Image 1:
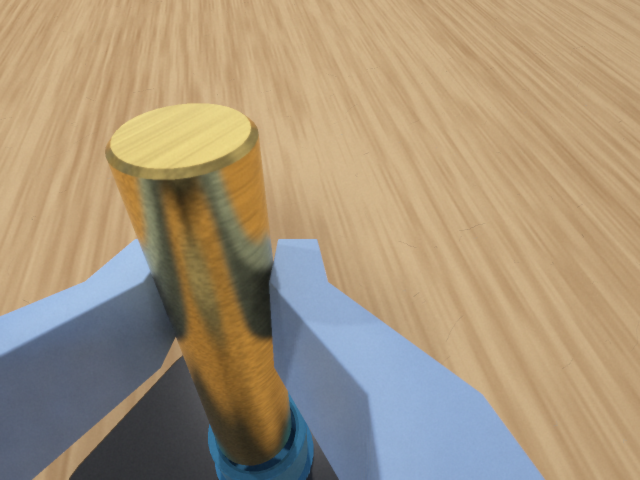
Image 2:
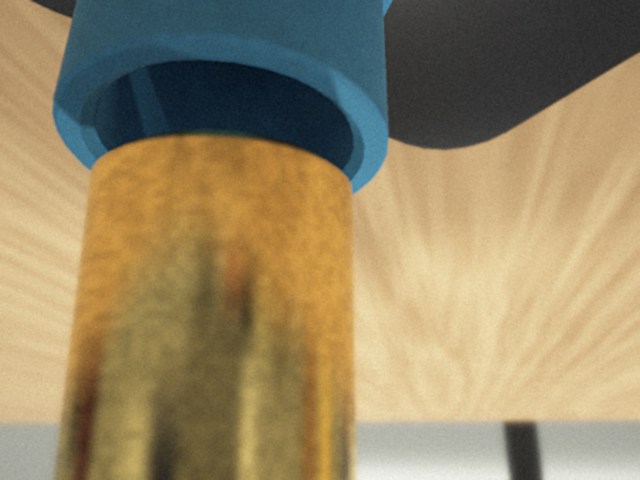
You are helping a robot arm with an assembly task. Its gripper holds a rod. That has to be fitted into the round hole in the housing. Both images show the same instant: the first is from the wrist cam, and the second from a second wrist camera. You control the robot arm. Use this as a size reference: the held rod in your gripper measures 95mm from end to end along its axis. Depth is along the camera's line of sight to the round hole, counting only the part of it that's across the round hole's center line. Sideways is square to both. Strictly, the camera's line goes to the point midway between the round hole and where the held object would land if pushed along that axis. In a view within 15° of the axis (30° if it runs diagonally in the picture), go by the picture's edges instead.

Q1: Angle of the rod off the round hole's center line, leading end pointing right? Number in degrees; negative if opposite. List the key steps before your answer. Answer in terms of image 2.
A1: Leading end at (226, 182)
20 mm back along its center line: (214, 421)
If it were straight, that would be at (205, 421)
The difference has a component of 9.4 px right
At about 13.38 px/mm, that's 9.4 / 13.38 = 0.7 mm
Its tail end leans asin(0.7 / 20) = 2° that way, so its leading end points left
So: -2
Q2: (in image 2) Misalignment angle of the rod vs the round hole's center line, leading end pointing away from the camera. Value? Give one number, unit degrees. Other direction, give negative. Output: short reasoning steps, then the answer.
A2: If it were straight, the rod would be seen about 62° from end-on
It's seen about 68° from end-on
Its tail end leans 68 - 62 = 6° away from the camera, so its leading end points towards the camera
So: -6
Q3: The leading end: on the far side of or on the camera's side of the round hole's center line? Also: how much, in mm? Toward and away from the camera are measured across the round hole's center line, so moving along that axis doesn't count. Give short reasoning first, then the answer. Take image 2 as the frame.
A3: Image 2: leading end at (226, 182), round hole at (227, 154)
Image 1: leading end at (254, 427), round hole at (257, 428)
Let g be the gap along the axis, d the offset away from image 2's camera, and s the offset to the right in image 2
s ≈ 0.2 mm
In image 2 it looks 2.5 mm out along the axis: 0.86 g + 0.51 d = 2.5
In image 1 it looks -0.7 mm across the axis (right is positive): 0.6 d - 0.8 s = -0.7
Solving: g = 3.4 mm, d = -0.9 mm
So: Camera's side, 0.9 mm
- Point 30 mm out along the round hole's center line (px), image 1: (243, 387)
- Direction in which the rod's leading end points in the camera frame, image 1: [0.01, 0.75, 0.66]
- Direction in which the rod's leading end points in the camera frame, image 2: [0.00, -0.96, 0.27]
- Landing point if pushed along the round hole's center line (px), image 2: (229, 148)
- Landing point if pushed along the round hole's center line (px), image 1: (255, 431)
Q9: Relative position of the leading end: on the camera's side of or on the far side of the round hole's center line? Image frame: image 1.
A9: Camera's side
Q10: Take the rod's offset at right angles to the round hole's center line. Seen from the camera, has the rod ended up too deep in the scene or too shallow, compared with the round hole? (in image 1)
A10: Too shallow
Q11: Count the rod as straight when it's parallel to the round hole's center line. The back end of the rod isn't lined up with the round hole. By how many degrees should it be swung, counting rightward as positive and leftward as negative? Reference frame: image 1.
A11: -2°
